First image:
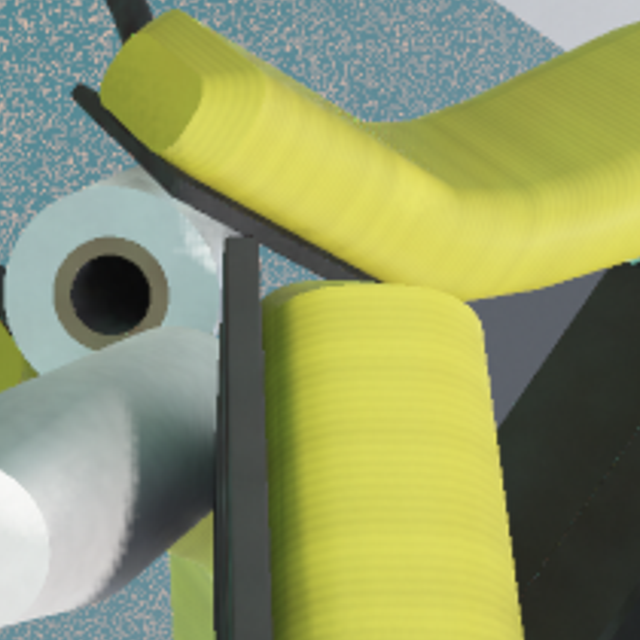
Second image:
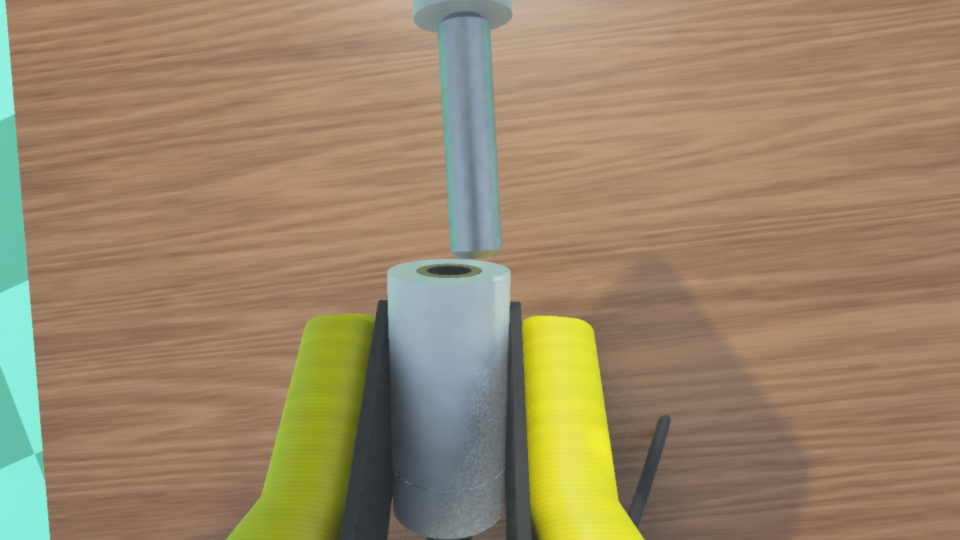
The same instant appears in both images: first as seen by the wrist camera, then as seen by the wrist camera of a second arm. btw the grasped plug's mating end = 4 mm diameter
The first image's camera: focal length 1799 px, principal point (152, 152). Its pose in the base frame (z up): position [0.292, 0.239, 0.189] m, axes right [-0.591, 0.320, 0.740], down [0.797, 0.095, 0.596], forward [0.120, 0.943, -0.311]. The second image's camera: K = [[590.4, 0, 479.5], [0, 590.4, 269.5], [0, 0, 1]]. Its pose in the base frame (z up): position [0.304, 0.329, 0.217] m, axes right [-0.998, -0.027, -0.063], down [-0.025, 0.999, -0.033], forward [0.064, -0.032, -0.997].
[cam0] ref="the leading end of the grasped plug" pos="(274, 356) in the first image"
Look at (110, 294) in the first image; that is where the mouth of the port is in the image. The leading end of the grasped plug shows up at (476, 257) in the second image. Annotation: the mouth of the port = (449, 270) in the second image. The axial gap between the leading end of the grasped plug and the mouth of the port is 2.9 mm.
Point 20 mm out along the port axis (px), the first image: (35, 359)
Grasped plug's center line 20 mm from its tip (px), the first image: (161, 427)
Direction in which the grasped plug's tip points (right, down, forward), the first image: [0.29, -0.03, 0.96]
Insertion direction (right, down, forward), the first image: [0.13, -0.05, 0.99]
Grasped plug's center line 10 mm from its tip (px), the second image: (469, 126)
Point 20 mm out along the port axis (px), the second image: (449, 41)
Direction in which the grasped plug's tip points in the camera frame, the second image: [0.06, 1.00, 0.07]
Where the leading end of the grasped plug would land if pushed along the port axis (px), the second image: (476, 294)
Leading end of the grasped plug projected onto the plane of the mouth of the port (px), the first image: (278, 347)

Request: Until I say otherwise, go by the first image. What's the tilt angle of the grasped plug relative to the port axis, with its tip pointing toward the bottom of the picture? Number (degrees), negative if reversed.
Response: +1

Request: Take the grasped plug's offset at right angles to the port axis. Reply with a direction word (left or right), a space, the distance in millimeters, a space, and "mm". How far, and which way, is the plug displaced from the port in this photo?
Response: right 8.7 mm

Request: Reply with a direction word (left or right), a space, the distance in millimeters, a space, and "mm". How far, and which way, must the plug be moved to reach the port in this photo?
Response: left 8.7 mm

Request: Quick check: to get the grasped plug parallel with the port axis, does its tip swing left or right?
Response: Left

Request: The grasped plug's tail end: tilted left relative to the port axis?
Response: Yes

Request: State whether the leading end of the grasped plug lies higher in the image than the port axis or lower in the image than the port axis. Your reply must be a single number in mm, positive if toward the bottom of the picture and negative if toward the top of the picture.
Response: +2.5

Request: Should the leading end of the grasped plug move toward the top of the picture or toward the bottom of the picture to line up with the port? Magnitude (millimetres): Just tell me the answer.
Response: 2.5 mm up

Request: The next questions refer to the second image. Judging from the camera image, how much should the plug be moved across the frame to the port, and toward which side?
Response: 2.3 mm toward the left

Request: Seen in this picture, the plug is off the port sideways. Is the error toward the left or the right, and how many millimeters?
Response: Toward the right, 2.3 mm
